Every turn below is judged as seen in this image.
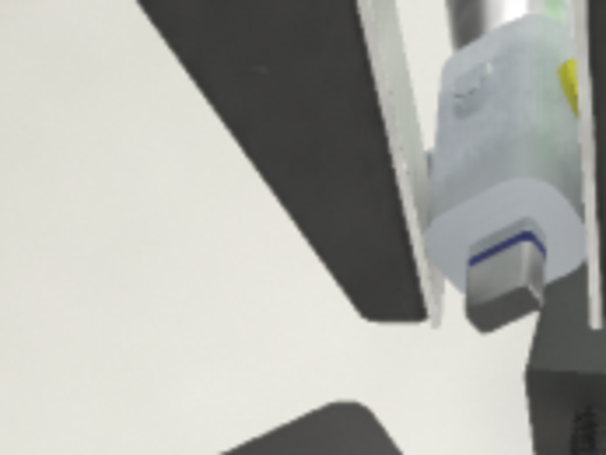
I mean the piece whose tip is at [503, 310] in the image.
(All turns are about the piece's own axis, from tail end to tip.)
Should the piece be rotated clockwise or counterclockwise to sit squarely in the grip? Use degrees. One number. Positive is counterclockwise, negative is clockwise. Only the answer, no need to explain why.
-29
